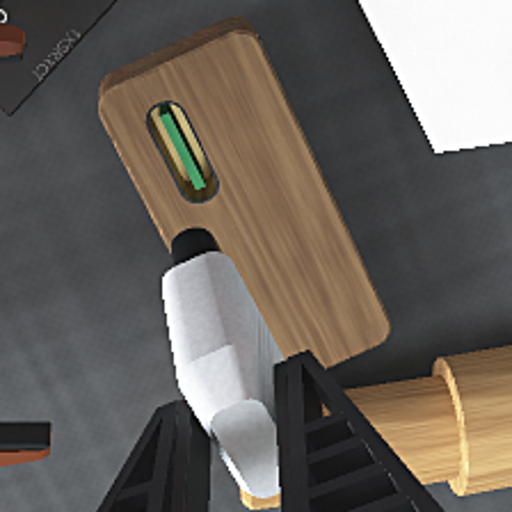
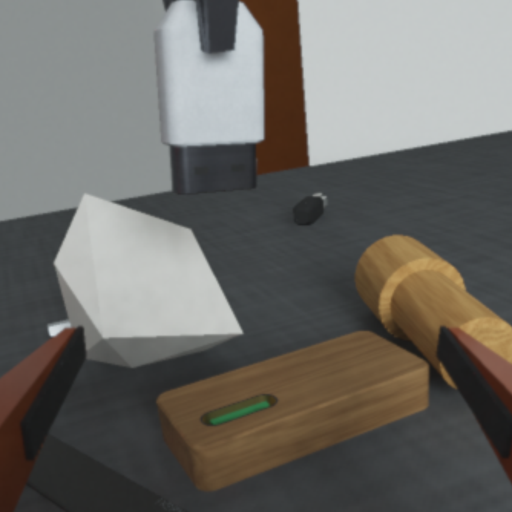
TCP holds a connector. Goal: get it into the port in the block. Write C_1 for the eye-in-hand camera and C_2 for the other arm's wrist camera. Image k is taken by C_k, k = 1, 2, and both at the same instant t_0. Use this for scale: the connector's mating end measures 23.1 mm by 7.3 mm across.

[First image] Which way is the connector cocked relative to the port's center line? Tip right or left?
left
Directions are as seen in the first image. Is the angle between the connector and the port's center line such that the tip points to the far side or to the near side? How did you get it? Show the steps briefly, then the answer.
If it were straight, the connector would be seen about 25° from end-on
It's seen about 31° from end-on
Its rear end leans 31 - 25 = 6° to the far side, so its tip points to the near side
Answer: near side
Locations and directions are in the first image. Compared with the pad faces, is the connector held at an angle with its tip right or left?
left
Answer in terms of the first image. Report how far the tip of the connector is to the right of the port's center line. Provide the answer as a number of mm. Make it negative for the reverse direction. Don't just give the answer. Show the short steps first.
Tip at (214, 285), port at (182, 153)
Gap along the axis ≈ 64.7 mm
Pushed straight in, it lands at (193, 157)
Its miss has a component of 10.0 px right
Scale that way ≈ 4.69 px/mm
Offset = 10.0 / 4.69 = 2.1 mm
Answer: +2.1
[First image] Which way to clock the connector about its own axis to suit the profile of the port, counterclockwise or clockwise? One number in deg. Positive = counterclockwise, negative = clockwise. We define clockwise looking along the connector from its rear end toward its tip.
0
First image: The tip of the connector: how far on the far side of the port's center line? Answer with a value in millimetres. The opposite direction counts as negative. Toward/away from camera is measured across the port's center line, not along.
+1.4
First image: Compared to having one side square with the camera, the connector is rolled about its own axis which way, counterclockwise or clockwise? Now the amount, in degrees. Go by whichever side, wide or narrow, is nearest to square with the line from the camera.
counterclockwise, 12°
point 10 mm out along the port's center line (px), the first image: (184, 168)
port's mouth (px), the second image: (239, 409)
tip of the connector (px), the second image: (215, 190)
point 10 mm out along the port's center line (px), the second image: (235, 380)
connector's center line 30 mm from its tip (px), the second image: (210, 65)
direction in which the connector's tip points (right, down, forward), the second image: [0.02, 0.94, 0.35]
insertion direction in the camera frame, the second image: [0.10, 0.91, 0.40]
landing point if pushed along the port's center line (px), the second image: (243, 405)
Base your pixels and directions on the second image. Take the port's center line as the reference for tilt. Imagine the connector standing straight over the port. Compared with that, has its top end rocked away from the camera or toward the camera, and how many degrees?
Away from the camera, 3 degrees.
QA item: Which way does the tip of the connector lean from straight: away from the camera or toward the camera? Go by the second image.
The tip leans 3° toward the camera.
